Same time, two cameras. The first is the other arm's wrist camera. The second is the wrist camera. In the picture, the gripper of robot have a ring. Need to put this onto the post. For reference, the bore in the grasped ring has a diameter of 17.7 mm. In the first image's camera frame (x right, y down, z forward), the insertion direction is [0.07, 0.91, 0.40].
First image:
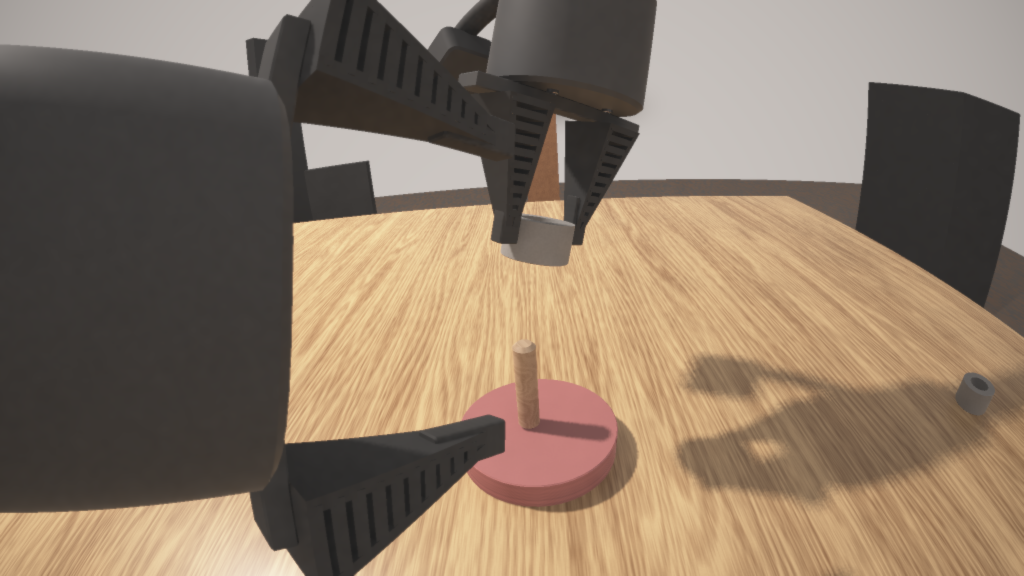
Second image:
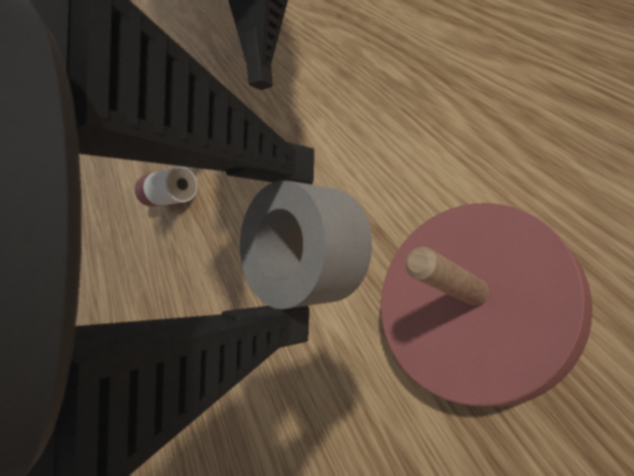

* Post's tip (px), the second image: (417, 261)
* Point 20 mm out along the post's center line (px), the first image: (521, 307)
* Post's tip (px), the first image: (523, 343)
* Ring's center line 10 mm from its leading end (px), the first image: (537, 236)
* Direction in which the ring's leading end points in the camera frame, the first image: [-0.15, 0.96, 0.25]
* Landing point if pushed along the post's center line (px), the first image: (538, 340)
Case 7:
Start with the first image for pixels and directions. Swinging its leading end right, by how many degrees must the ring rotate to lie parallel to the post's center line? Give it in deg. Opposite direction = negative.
+13
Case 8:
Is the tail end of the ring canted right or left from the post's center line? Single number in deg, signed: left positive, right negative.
-13
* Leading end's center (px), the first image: (534, 257)
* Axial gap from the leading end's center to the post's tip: 43.9 mm
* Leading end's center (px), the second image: (326, 245)
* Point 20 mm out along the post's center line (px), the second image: (387, 245)
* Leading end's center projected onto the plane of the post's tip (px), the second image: (406, 280)
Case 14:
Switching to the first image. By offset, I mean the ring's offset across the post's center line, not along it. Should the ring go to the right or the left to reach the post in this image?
The left
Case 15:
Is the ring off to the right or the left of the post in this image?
The right
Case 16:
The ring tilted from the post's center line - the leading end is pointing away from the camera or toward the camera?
Toward
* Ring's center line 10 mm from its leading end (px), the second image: (300, 244)
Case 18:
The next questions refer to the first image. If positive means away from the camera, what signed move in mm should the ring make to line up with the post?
-1.9 mm
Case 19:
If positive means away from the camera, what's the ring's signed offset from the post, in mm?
+1.9 mm
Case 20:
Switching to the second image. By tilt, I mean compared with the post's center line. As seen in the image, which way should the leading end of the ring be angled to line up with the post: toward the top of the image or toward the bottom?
bottom
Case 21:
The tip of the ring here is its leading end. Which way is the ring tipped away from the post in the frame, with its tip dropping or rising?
rising
